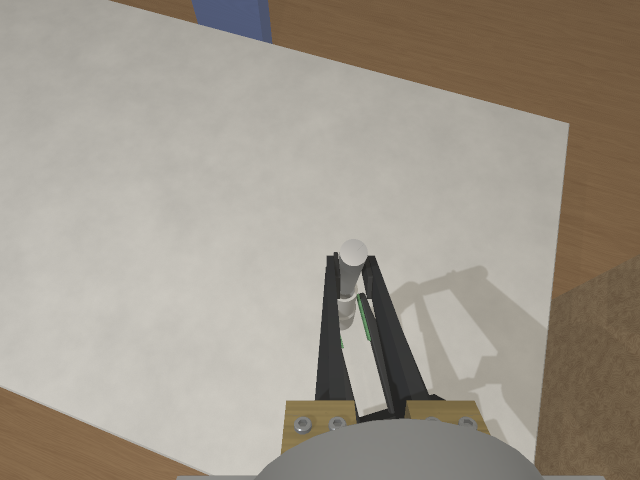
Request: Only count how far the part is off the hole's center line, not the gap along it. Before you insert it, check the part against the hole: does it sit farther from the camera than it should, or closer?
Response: Closer
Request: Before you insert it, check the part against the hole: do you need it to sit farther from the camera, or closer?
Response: Farther
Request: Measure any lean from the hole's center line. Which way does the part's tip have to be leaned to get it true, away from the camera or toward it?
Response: Toward
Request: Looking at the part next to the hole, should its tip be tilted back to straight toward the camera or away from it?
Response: Its tip should be tilted back toward the camera.
